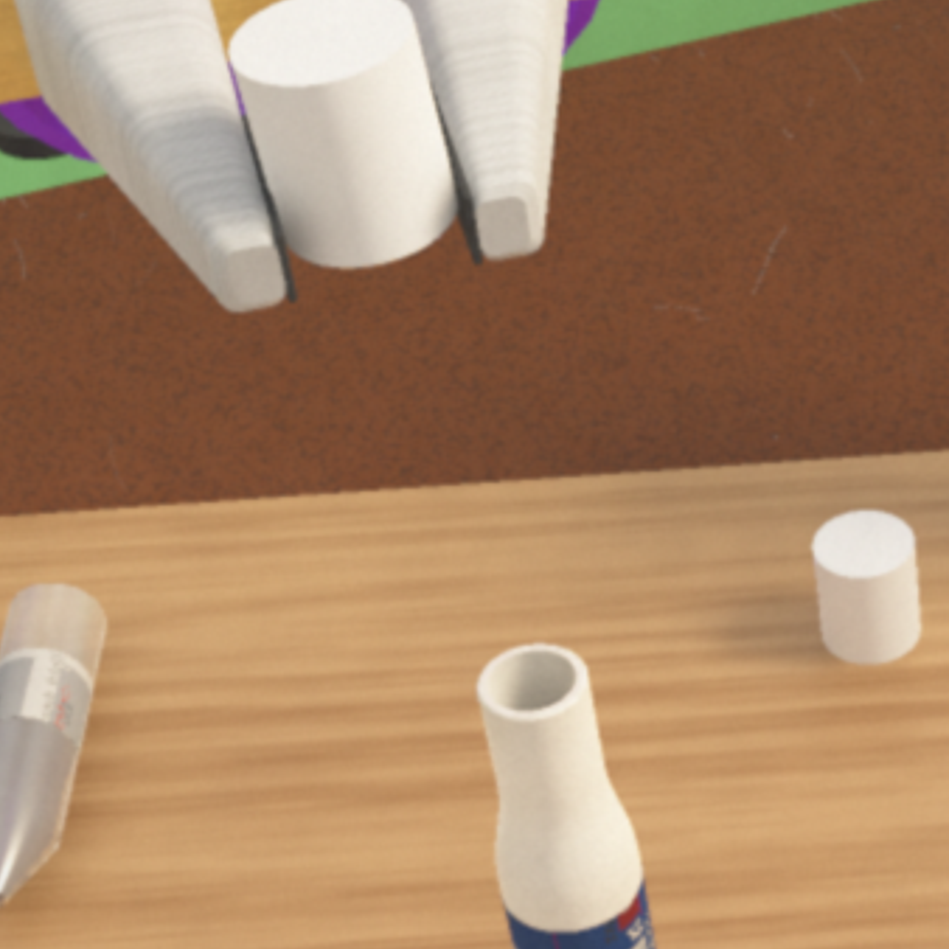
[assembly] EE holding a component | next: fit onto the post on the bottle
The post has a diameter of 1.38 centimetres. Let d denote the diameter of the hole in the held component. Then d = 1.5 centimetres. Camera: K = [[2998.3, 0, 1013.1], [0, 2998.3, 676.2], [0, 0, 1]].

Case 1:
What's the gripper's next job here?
Tilt the component's top 3 degrees right, pivoting on its bottom. Shift the component 7 mm right and 14 mm away from the camera. Then push it straight on.
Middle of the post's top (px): (531, 680)
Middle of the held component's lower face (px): (371, 218)
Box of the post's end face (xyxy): [477, 643, 586, 718]
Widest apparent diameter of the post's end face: 111 px
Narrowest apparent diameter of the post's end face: 73 px
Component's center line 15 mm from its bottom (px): (336, 93)
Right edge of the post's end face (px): (586, 669)
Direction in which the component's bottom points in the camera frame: [0.09, 0.73, 0.68]
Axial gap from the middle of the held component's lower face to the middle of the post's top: 81 mm
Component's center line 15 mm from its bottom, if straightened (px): (344, 93)
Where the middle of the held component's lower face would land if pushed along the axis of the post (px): (491, 768)
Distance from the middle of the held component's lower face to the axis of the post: 16 mm
